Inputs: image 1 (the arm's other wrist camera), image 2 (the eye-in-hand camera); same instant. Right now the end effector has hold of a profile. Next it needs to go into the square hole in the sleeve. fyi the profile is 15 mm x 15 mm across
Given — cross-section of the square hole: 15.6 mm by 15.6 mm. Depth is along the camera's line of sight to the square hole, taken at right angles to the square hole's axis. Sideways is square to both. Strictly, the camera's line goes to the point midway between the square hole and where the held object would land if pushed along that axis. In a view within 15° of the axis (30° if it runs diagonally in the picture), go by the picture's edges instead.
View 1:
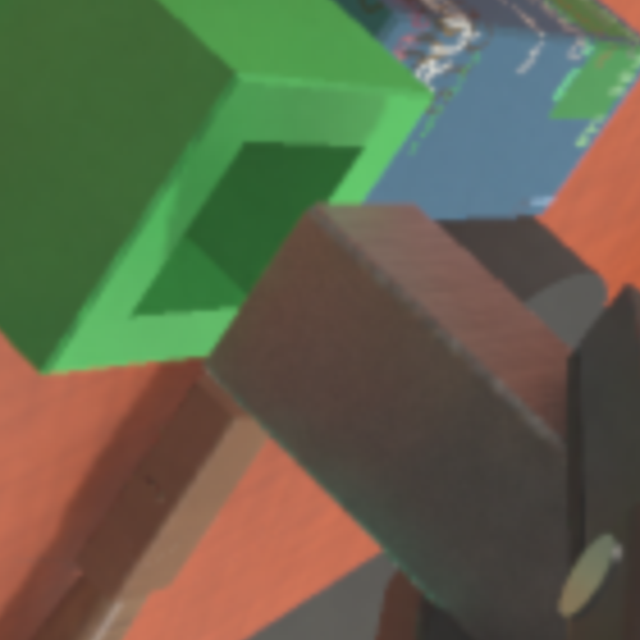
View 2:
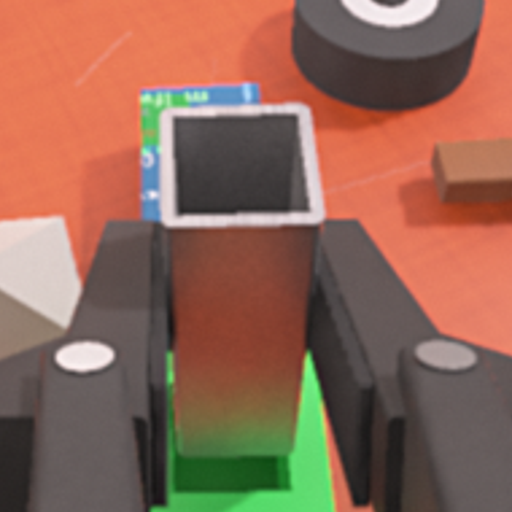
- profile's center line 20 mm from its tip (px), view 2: (235, 319)
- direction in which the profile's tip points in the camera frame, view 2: [0.06, 0.69, 0.73]
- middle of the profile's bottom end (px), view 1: (313, 285)
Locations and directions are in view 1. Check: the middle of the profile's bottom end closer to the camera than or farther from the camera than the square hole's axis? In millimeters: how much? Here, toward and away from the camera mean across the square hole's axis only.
2 mm farther
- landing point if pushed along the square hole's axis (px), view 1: (263, 236)
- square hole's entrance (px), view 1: (251, 229)
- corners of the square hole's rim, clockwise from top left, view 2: (169, 383), (281, 381), (292, 491), (171, 493)
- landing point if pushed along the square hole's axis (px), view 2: (233, 420)
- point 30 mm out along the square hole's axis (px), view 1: (542, 511)
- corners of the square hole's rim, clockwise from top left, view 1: (244, 140), (366, 147), (257, 306), (128, 317)
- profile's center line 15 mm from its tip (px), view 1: (455, 422)
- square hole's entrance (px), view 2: (228, 435)
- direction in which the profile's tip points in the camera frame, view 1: [-0.70, -0.64, 0.31]
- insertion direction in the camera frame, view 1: [-0.71, -0.64, 0.30]
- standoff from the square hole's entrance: 6 mm
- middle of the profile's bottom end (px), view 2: (233, 401)
